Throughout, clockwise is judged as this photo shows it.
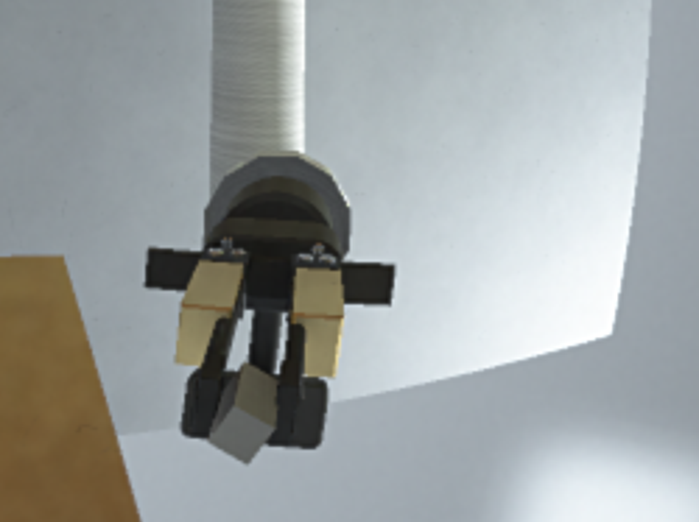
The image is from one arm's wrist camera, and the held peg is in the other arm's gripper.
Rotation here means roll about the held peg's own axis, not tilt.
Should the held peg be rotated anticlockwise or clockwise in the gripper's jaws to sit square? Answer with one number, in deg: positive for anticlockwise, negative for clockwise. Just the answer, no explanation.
26
